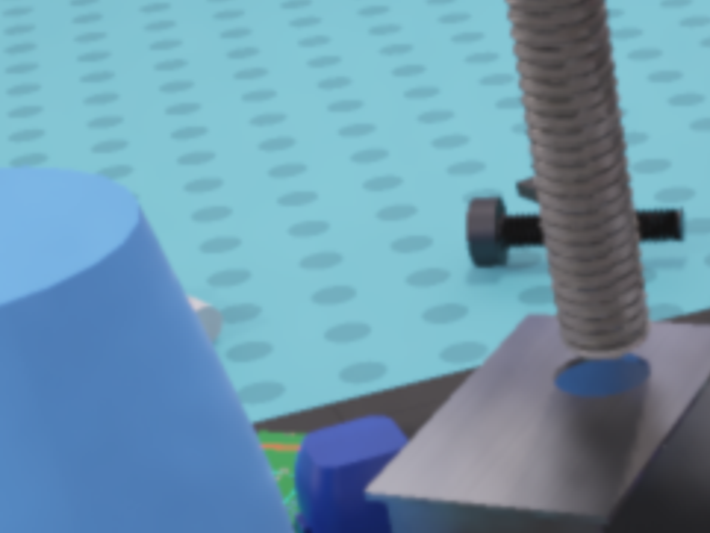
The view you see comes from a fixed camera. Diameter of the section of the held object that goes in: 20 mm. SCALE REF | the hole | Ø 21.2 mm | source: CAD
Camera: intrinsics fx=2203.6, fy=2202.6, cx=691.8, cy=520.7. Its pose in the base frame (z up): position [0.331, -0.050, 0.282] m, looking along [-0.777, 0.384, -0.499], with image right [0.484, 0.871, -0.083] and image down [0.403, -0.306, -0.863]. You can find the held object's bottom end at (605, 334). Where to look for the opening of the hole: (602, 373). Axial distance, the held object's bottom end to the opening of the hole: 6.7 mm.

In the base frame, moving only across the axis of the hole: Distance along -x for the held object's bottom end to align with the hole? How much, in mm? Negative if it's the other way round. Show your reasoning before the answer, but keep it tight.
Move right ≈ -1.7 mm, along [0.41, 0.91, 0.00]
Move farther from the camera ≈ -4.7 mm, along [-0.91, 0.41, 0.00]
x: -1.7 × 0.41 + -4.7 × -0.91 = 3.6 mm
=> -3.6
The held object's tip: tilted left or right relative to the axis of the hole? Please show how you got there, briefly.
Tip at (605, 334)
50 mm back along its center line: (574, 127)
If it were straight, that would be at (580, 110)
The difference has a component of 7.5 px left
At about 4.99 px/mm, that's 7.5 / 4.99 = 1.5 mm
Its top leans asin(1.5 / 50) = 2° that way, so its tip points right
=> right
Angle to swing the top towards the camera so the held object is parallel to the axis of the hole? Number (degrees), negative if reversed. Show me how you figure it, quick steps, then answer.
Tip at (605, 334)
50 mm back along its center line: (574, 127)
If it were straight, that would be at (580, 110)
The difference has a component of 13.0 px closer to the camera
At about 1.68 px/mm, that's 13.0 / 1.68 = 7.7 mm
Its top leans asin(7.7 / 50) = 9° that way, so its tip points farther from the camera
=> -9
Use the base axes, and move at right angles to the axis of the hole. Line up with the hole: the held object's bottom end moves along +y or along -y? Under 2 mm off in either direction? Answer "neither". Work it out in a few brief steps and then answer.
Move right ≈ -1.7 mm, along [0.41, 0.91, 0.00]
Move farther from the camera ≈ -4.7 mm, along [-0.91, 0.41, 0.00]
y: -1.7 × 0.91 + -4.7 × 0.41 = -3.5 mm
=> -y
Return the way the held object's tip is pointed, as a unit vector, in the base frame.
[-0.13, 0.09, -0.99]
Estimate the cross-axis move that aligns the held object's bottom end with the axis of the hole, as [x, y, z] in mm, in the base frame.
[3.6, -3.5, 0.0]
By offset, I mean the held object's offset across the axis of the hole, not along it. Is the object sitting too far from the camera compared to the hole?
Yes
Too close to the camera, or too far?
Too far.
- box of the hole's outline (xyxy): [552, 351, 651, 396]
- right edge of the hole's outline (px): (651, 368)
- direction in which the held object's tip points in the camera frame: [0.10, 0.77, 0.63]
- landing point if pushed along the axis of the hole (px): (609, 363)
